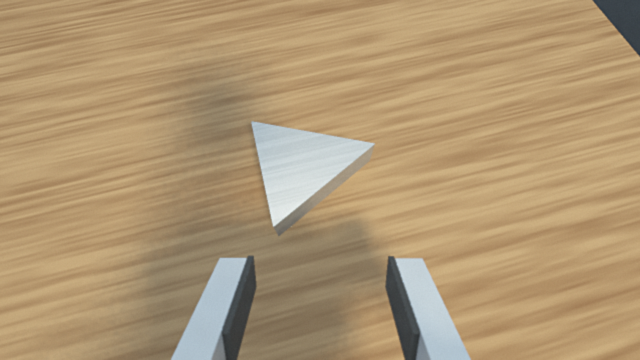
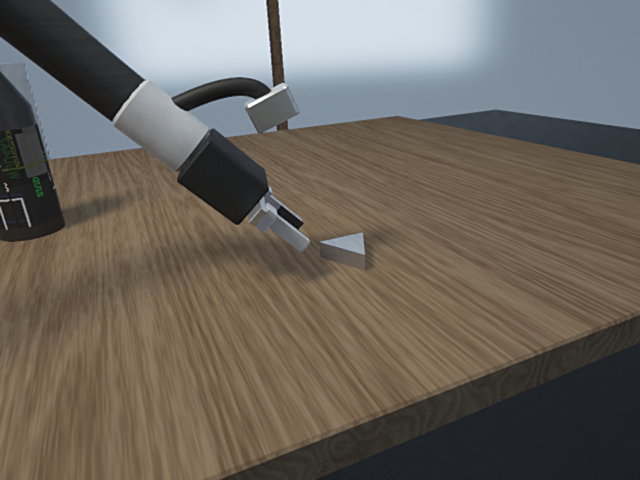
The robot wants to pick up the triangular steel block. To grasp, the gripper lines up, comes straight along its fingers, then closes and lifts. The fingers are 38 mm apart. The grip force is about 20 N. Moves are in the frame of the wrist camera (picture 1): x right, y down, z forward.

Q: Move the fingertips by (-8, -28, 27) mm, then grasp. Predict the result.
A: It slips out of the fingers as they lift.
